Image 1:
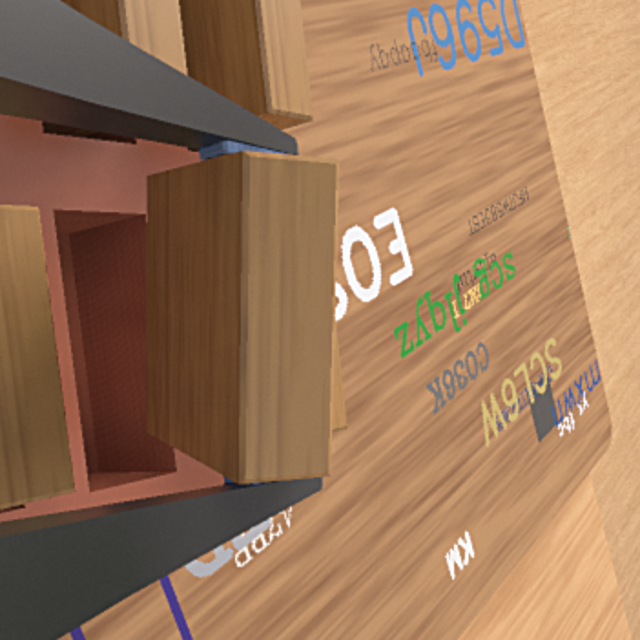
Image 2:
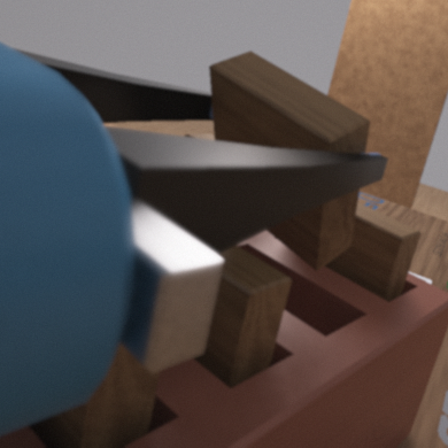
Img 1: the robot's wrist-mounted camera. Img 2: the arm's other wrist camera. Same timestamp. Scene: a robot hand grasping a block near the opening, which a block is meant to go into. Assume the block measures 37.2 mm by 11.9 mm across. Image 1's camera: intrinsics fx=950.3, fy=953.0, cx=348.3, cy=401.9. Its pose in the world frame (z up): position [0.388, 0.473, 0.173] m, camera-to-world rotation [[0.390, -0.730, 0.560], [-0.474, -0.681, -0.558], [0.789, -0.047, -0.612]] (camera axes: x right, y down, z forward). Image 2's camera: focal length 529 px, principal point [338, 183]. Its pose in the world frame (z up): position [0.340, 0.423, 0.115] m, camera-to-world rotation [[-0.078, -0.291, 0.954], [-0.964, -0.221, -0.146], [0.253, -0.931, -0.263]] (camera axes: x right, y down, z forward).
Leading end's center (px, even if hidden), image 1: [184, 306]
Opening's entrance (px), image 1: [118, 348]
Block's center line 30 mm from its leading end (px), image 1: [263, 317]
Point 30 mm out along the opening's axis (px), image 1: [254, 330]
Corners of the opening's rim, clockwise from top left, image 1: [53, 209], [145, 213], [176, 472], [89, 492]
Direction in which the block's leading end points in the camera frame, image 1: [-0.47, -0.13, 0.87]
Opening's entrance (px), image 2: [281, 283]
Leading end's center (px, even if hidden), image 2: [281, 219]
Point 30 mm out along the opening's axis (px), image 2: [308, 176]
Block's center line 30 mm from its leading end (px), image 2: [284, 122]
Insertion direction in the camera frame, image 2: [-0.25, 0.93, 0.26]
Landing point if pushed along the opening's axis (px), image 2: [268, 275]
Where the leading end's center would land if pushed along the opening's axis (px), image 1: [114, 317]
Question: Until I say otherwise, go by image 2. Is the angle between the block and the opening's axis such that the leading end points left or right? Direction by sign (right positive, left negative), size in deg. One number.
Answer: 8
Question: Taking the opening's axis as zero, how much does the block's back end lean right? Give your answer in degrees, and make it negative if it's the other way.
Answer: -8
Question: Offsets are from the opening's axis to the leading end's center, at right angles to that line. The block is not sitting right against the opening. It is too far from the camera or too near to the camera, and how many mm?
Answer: Too far from the camera, by 3 mm.
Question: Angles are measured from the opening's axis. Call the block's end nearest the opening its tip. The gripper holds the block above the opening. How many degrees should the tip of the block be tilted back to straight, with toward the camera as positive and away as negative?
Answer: +25°
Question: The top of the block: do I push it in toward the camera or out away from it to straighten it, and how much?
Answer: Out away from the camera, 25 degrees
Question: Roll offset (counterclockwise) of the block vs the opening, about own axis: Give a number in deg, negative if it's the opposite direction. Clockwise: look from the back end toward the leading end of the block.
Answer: -3
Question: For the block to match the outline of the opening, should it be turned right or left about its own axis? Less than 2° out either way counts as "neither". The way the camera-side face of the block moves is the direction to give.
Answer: Right
